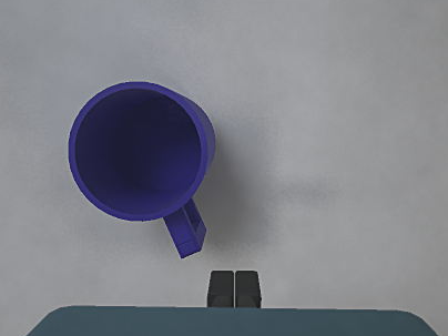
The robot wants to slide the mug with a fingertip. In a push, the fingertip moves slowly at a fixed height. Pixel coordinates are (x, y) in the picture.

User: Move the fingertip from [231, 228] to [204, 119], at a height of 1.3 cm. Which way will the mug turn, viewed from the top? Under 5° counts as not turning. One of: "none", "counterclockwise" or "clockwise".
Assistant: counterclockwise
